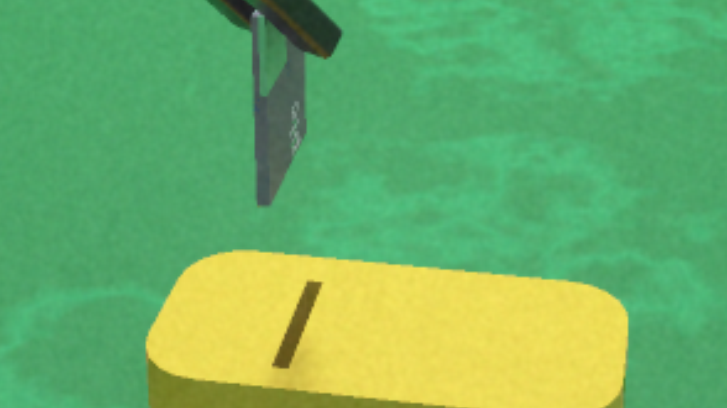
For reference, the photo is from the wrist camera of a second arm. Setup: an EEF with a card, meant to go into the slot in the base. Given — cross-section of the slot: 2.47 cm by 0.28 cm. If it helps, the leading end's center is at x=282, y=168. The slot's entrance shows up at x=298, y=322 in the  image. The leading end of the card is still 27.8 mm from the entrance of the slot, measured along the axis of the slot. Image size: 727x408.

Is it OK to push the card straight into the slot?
No. Shift the card 2.0 mm right and 1.6 mm towards the camera. Then slide it straight in.

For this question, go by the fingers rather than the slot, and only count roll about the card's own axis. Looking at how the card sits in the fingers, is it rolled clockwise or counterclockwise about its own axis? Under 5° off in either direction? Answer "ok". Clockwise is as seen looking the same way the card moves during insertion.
Counterclockwise

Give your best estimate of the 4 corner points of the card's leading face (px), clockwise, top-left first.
x=293, y=132, x=306, y=133, x=270, y=207, x=256, y=206

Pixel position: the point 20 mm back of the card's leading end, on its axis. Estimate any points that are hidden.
x=279, y=55

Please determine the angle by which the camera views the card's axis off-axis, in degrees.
60.8°

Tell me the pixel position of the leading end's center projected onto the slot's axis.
x=295, y=173

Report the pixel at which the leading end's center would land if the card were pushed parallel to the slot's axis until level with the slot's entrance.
x=286, y=317
